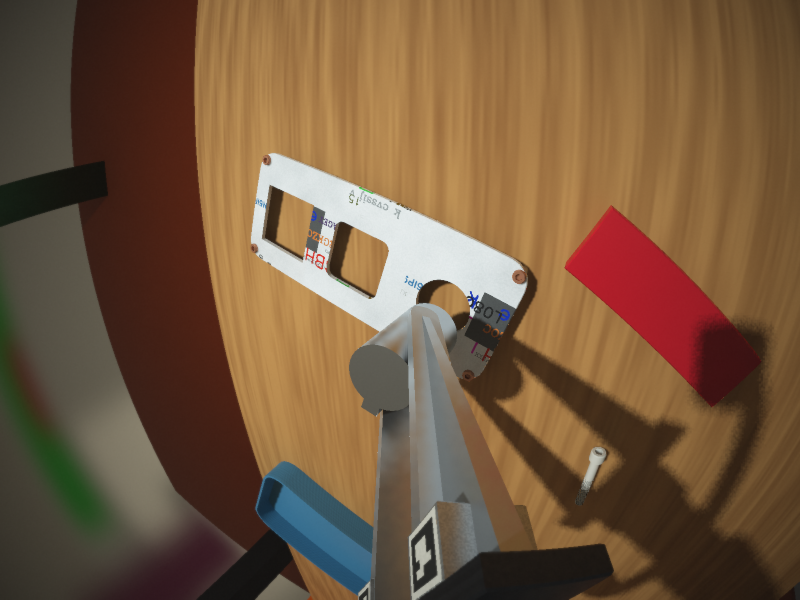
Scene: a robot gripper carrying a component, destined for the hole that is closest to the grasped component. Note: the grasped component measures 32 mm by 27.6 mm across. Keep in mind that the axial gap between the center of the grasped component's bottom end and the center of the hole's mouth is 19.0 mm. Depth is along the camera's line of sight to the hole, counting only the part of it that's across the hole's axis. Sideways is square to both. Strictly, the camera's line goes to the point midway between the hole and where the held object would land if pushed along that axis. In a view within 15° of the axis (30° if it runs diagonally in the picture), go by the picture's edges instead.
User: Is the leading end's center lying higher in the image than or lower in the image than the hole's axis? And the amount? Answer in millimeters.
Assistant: lower, 3.6 mm
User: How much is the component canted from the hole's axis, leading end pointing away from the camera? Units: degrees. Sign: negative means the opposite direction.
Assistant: 2.6
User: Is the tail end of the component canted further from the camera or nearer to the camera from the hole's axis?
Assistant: nearer
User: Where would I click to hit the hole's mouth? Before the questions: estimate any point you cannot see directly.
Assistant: (442, 307)
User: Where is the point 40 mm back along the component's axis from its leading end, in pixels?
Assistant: (387, 372)
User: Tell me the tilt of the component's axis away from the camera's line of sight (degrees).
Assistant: 32.7°
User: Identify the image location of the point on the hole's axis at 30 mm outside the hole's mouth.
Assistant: (416, 332)
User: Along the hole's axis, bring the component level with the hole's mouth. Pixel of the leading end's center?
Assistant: (444, 315)
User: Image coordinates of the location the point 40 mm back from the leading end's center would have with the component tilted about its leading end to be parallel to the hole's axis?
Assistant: (385, 374)
